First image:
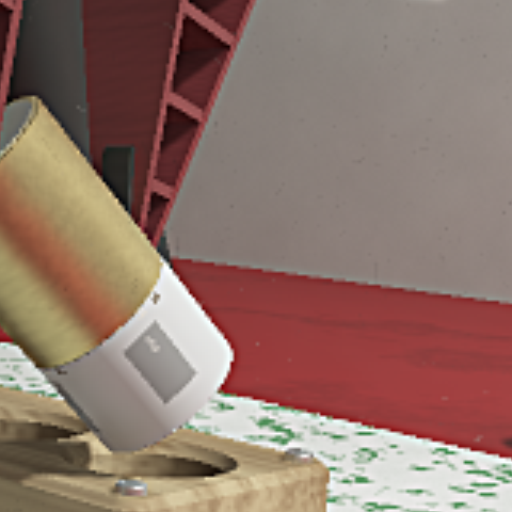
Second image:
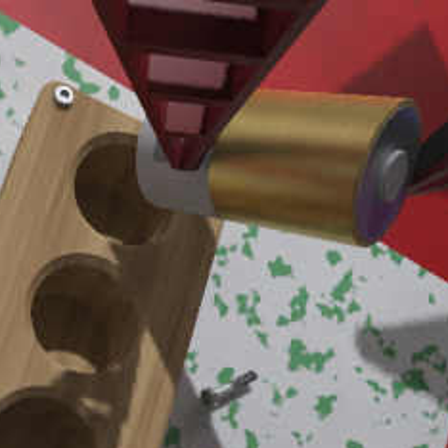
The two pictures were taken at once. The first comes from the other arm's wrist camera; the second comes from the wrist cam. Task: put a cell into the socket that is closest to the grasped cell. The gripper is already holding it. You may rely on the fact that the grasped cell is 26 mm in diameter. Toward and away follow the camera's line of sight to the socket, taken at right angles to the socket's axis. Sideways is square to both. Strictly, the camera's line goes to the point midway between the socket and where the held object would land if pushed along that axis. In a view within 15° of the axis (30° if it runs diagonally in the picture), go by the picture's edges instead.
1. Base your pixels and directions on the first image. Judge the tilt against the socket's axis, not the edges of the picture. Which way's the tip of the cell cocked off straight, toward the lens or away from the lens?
Away

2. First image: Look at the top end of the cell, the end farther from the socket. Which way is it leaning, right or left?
Left

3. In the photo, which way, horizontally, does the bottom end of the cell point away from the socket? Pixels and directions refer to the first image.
Right

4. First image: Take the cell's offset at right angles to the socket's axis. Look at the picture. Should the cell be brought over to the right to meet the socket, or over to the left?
left

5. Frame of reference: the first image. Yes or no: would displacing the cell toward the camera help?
No
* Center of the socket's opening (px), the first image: (148, 458)
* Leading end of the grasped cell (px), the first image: (166, 396)
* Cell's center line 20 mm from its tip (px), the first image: (92, 305)
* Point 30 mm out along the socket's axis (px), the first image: (160, 278)
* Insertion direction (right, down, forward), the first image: [-0.06, 0.95, 0.30]
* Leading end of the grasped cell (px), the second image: (171, 147)
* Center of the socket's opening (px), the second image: (128, 190)
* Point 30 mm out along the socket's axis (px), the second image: (187, 115)
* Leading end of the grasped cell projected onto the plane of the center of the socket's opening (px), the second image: (149, 175)
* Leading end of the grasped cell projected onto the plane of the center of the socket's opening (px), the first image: (161, 468)
